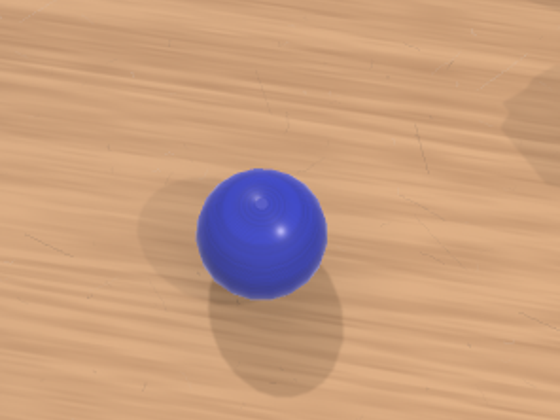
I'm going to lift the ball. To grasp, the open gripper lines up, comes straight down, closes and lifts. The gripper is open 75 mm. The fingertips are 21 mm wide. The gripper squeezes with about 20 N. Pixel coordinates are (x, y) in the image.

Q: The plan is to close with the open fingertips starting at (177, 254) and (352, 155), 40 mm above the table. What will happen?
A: It slips out of the fingers as they lift.
